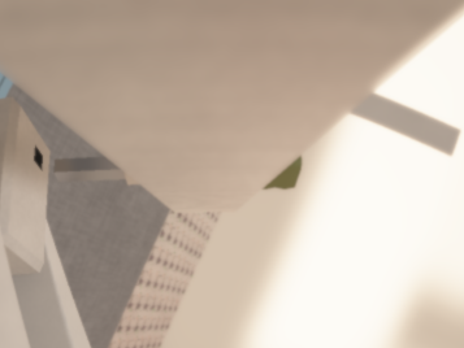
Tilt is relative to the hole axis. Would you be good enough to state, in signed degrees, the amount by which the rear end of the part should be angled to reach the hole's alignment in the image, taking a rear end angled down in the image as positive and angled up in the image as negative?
-3°
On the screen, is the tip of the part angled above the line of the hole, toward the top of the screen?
Yes
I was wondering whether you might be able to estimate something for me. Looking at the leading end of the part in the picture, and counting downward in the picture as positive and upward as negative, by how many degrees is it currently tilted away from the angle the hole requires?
-3°
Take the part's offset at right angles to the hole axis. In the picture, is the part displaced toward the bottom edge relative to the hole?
Yes
